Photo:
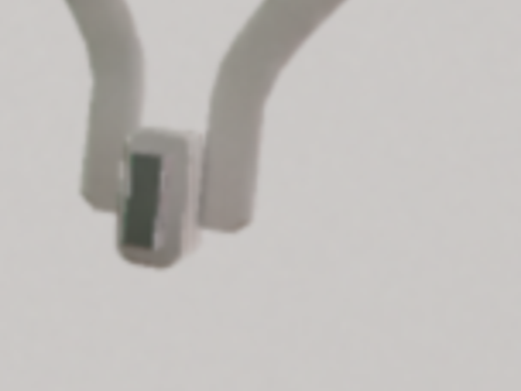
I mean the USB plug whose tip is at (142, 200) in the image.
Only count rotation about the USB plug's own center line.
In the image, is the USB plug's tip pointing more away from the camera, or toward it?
Toward
